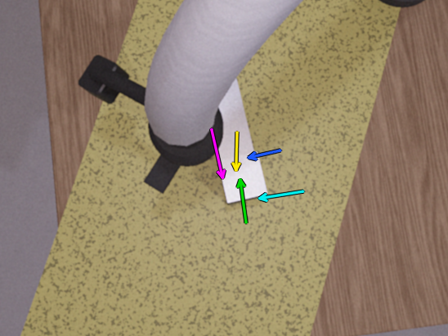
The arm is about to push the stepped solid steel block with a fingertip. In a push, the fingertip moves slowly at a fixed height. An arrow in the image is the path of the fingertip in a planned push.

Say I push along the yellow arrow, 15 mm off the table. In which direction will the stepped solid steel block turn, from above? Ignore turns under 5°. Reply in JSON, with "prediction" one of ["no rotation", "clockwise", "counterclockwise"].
{"prediction": "no rotation"}
